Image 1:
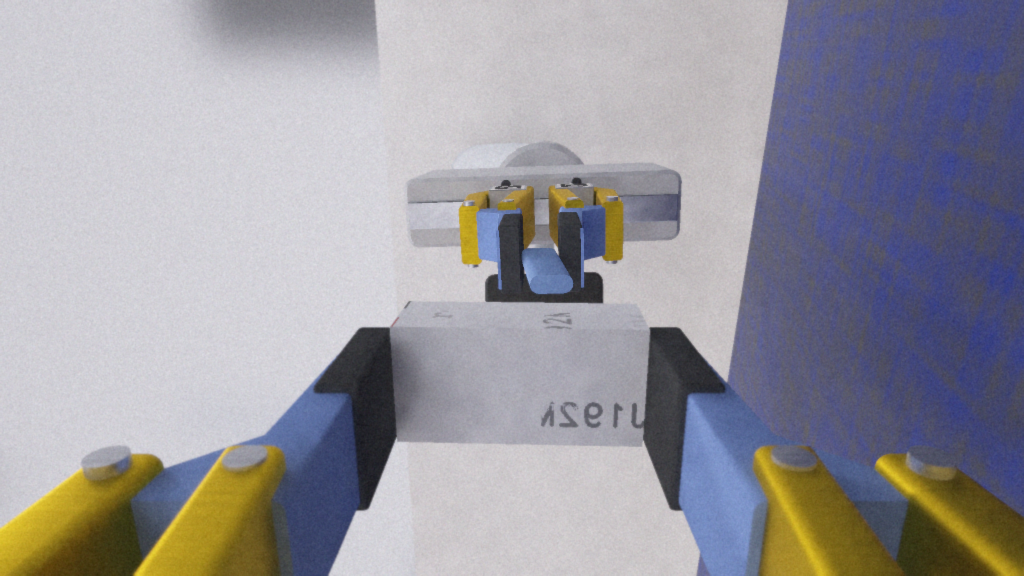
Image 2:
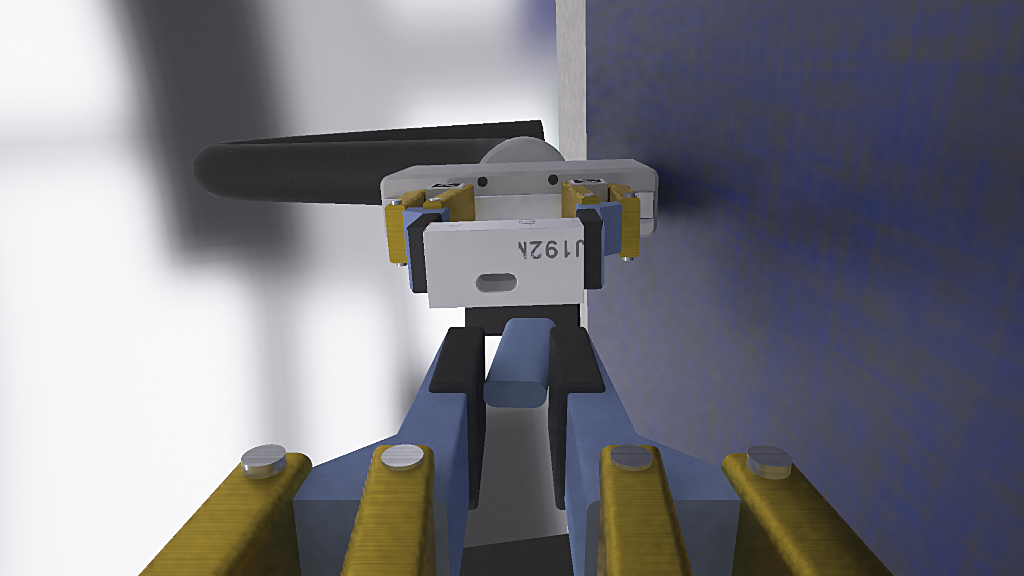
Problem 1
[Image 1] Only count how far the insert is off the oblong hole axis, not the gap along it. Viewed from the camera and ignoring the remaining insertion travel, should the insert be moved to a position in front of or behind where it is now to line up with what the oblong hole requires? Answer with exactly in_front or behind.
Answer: behind

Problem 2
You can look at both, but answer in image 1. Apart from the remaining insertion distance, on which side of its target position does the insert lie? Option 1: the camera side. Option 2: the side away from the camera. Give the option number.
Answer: 1

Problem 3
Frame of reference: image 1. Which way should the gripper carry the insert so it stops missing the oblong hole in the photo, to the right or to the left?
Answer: It should carry it to the left.

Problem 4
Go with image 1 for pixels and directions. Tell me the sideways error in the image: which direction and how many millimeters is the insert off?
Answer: Right, 9.2 mm

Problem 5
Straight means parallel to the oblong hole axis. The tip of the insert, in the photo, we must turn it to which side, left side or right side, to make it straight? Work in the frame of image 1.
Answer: left

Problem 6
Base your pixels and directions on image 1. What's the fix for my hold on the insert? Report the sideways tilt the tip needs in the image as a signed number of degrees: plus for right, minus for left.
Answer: -6°
